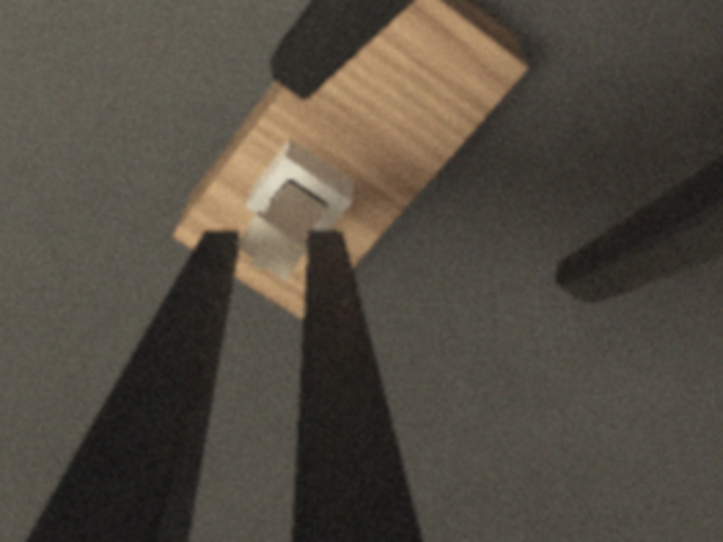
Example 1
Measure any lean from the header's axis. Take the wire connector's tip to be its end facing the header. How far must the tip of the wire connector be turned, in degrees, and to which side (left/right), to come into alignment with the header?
10 degrees, left
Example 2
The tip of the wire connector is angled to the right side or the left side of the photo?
It is angled to the right side.
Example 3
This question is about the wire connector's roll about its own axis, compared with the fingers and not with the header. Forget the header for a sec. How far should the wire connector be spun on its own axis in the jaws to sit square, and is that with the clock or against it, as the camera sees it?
32 degrees against the clock
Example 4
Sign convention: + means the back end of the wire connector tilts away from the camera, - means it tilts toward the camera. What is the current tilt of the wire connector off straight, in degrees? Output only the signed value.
-4
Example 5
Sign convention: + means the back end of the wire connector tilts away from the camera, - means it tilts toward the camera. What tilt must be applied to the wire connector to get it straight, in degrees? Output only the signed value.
+4
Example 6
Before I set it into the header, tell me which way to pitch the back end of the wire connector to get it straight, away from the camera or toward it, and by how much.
Away from the camera by 4°
